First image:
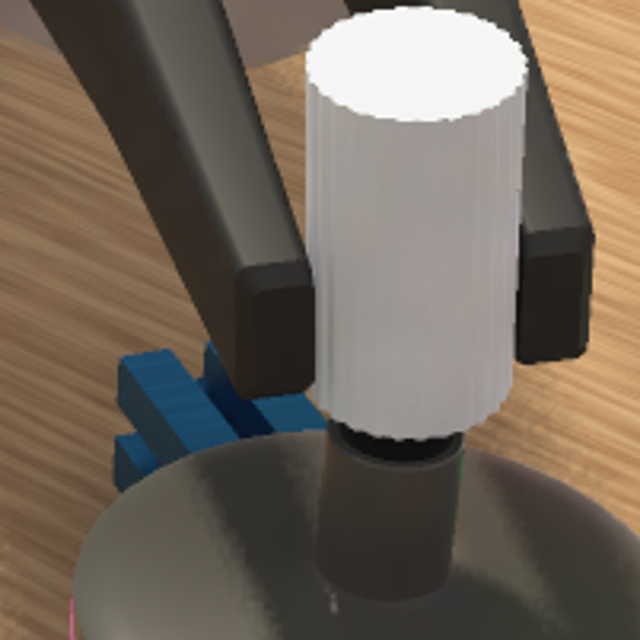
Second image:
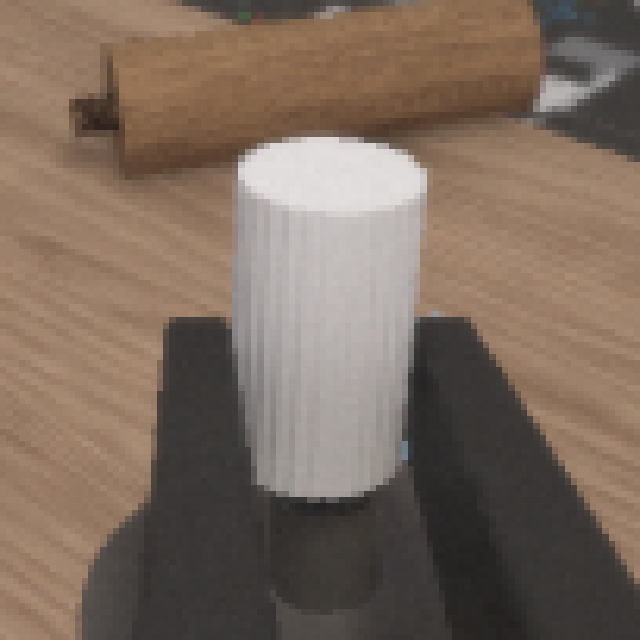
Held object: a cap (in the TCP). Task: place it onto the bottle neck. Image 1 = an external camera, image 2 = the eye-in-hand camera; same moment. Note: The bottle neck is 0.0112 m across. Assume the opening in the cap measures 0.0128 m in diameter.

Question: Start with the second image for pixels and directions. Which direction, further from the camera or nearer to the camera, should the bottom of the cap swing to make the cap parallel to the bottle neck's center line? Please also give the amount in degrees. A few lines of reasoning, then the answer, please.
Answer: Bottom at (313, 450)
20 mm back along its center line: (325, 264)
If it were straight, that would be at (306, 274)
The difference has a component of 10.6 px further from the camera
At about 5.94 px/mm, that's 10.6 / 5.94 = 1.8 mm
Its top leans asin(1.8 / 20) = 5° that way, so its bottom points nearer to the camera
Answer: Further, 5°
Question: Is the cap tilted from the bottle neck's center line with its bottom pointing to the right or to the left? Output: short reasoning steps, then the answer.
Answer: Bottom at (313, 450)
20 mm back along its center line: (325, 264)
If it were straight, that would be at (306, 274)
The difference has a component of 19.5 px to the right
At about 11.26 px/mm, that's 19.5 / 11.26 = 1.7 mm
Its top leans asin(1.7 / 20) = 5° that way, so its bottom points to the left
Answer: Left
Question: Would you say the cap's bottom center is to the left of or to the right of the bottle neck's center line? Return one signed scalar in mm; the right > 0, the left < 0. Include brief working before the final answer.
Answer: Bottom at (313, 450), bottle neck at (322, 477)
Gap along the axis ≈ 4.4 mm
Pushed straight on, it lands at (314, 485)
Its miss has a component of 7.9 px to the left
Scale that way ≈ 10.45 px/mm
Offset = 7.9 / 10.45 = 0.8 mm
Answer: -0.8
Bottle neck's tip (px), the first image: (396, 430)
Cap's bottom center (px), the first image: (408, 375)
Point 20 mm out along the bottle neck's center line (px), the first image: (419, 210)
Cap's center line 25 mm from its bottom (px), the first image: (414, 108)
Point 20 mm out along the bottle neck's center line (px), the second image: (316, 307)
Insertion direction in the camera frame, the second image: [0.09, 0.84, 0.53]
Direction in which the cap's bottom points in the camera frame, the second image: [0.00, 0.89, 0.46]
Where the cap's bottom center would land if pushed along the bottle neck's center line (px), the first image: (403, 422)
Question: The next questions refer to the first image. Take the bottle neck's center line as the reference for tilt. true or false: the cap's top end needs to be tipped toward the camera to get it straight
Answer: false
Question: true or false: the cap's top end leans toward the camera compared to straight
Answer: true
